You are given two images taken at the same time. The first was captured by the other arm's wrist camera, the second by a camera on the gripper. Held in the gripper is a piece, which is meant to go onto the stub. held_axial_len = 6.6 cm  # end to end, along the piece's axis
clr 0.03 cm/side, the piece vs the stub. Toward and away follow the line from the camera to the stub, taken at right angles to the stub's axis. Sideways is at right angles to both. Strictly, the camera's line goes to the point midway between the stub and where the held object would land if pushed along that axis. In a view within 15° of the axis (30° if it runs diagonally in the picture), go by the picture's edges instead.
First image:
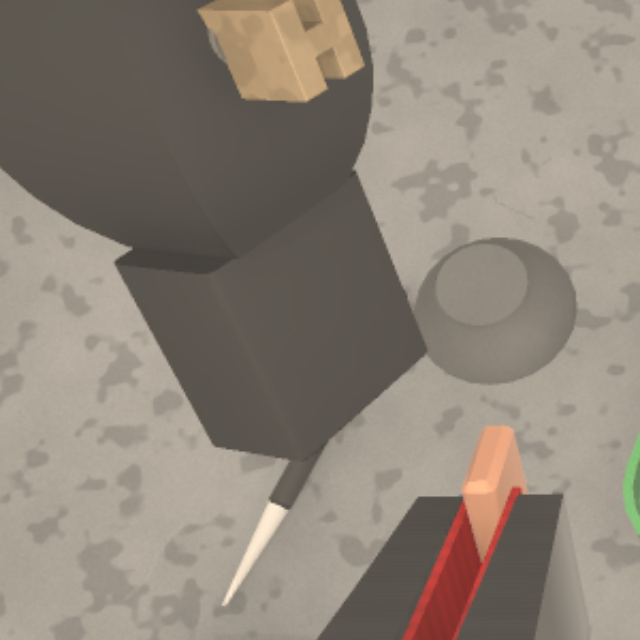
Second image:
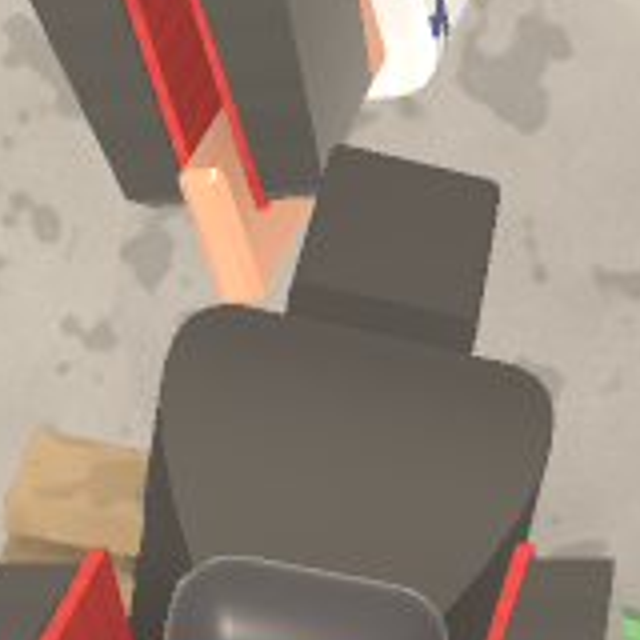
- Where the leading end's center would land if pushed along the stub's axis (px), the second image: (414, 232)
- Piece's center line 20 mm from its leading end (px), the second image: (354, 451)

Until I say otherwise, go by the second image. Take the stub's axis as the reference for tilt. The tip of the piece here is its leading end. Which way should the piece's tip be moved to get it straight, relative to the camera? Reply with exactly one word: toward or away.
toward

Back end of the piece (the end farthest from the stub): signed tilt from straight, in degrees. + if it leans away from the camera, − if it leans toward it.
-4°
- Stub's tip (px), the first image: (486, 452)
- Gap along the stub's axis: 6.0 mm
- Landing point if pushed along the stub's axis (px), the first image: (344, 454)

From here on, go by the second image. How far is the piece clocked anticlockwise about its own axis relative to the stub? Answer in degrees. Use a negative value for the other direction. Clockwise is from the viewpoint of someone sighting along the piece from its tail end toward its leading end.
-25

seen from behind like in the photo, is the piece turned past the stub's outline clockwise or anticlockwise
clockwise

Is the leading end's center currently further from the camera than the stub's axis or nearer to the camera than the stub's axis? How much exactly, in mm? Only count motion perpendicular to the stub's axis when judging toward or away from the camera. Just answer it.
7.3 mm nearer
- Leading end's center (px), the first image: (325, 398)
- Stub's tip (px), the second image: (219, 243)
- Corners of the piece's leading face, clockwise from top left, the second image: (332, 139), (503, 180), (451, 408), (288, 374)
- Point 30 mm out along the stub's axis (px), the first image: (403, 130)
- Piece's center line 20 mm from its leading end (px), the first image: (225, 184)
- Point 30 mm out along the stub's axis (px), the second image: (70, 507)

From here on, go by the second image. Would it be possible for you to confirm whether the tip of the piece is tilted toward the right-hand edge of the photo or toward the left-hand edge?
It is tilted toward the left-hand edge.

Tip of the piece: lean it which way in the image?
Right
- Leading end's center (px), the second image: (394, 278)
